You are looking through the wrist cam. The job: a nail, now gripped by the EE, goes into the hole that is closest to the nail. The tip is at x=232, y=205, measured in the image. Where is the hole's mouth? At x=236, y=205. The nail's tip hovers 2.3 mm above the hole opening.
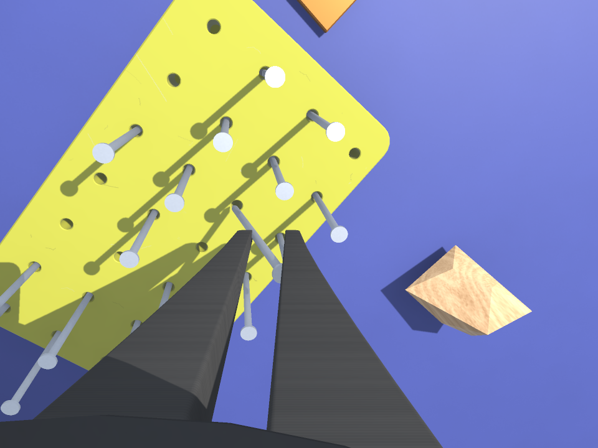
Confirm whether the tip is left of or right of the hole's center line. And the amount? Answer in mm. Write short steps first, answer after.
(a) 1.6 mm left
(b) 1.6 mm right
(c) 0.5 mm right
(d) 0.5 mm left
Tip at x=232, y=205, hole at x=236, y=205
Gap along the axis ≈ 2.3 mm
Pushed straight in, it lands at x=232, y=203
Its miss has a component of 3.8 px left
Scale that way ≈ 2.42 px/mm
Offset = 3.8 / 2.42 = 1.6 mm
Answer: a
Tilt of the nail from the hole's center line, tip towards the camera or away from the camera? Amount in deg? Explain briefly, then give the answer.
Tip at x=232, y=205
50 mm back along its center line: x=268, y=253
If it were straight, that would be at x=231, y=258
The difference has a component of 2.5 px towards the camera
At about 2.97 px/mm, that's 2.5 / 2.97 = 0.8 mm
Its rear end leans asin(0.8 / 50) = 1° that way, so its tip points away from the camera
Answer: away, 1°
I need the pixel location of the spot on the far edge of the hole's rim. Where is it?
x=236, y=211
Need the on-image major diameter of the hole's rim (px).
11 px
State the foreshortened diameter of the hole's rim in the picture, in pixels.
11 px
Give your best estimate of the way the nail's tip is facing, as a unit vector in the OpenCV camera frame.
[-0.36, -0.33, 0.87]
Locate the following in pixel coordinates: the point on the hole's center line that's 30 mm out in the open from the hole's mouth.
x=236, y=232
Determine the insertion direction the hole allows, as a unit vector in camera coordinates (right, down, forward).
[-0.14, -0.36, 0.92]
